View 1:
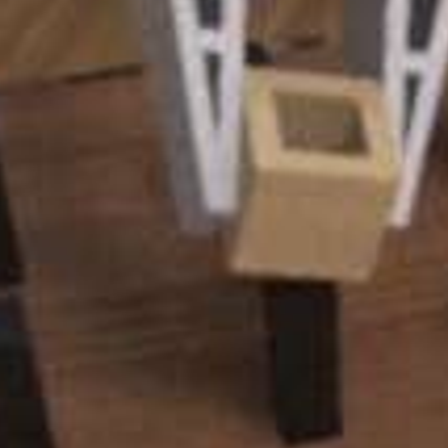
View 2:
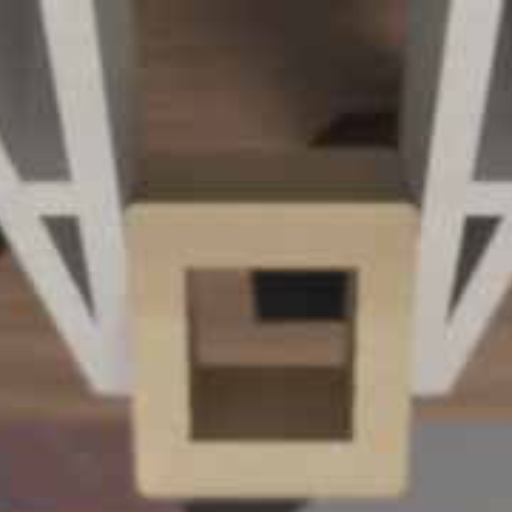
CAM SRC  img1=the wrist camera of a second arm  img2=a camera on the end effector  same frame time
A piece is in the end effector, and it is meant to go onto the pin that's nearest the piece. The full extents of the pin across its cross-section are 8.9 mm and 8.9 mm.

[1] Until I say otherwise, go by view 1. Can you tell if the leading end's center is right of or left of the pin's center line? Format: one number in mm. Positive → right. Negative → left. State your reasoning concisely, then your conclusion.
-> Leading end at (290, 226), pin at (297, 267)
Gap along the axis ≈ 7.7 mm
Pushed straight on, it lands at (293, 266)
Its miss has a component of 4.7 px left
Scale that way ≈ 7.5 px/mm
Offset = 4.7 / 7.5 = 0.6 mm
Final answer: -0.6
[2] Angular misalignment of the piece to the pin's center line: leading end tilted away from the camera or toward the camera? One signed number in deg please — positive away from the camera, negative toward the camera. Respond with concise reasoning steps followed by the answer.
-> Leading end at (290, 226)
10 mm back along its center line: (307, 170)
If it were straight, that would be at (287, 172)
The difference has a component of 2.9 px away from the camera
At about 5.66 px/mm, that's 2.9 / 5.66 = 0.5 mm
Its back end leans asin(0.5 / 10) = 3° that way, so its leading end points toward the camera
Final answer: -3
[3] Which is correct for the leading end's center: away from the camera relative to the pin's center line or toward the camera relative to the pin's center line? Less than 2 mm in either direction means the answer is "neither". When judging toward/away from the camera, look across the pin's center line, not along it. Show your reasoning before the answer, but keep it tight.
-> View 1: leading end at (290, 226), pin at (297, 267)
View 2: leading end at (271, 287), pin at (304, 263)
Let g be the gap along the axis, d the offset away from view 1's camera, and s the offset to the right in view 1
s ≈ -0.6 mm
In view 1 it looks 5.3 mm out along the axis: 0.67 g + 0.74 d = 5.3
In view 2 it looks 2.9 mm out along the axis: 0.35 g - 0.75 d - 0.57 s = 2.9
Solving: g = 7.7 mm, d = 0.2 mm
Final answer: neither
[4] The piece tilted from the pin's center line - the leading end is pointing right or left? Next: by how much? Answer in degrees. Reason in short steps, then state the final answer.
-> Leading end at (290, 226)
10 mm back along its center line: (307, 170)
If it were straight, that would be at (287, 172)
The difference has a component of 20.1 px right
At about 7.94 px/mm, that's 20.1 / 7.94 = 2.5 mm
Its back end leans asin(2.5 / 10) = 14° that way, so its leading end points left
Final answer: 14 degrees left
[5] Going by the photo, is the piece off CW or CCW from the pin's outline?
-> It's off 5° CW.
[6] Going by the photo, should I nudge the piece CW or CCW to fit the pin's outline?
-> Nudge it 5° CCW.
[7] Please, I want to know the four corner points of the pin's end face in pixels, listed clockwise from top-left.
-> (258, 249), (322, 237), (338, 285), (272, 297)
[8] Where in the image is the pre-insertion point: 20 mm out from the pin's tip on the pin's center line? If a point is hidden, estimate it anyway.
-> (291, 159)
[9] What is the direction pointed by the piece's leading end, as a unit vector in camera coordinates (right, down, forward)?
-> [-0.28, 0.63, 0.72]
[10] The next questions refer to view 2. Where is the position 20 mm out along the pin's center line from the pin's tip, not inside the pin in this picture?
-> (234, 342)
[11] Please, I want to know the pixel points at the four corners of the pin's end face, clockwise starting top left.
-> (243, 203), (356, 198), (363, 321), (255, 323)
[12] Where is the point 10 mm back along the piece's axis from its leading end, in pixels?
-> (271, 324)
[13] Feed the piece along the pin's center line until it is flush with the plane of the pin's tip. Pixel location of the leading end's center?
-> (296, 259)
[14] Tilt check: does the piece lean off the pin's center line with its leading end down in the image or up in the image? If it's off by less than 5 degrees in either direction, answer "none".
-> none
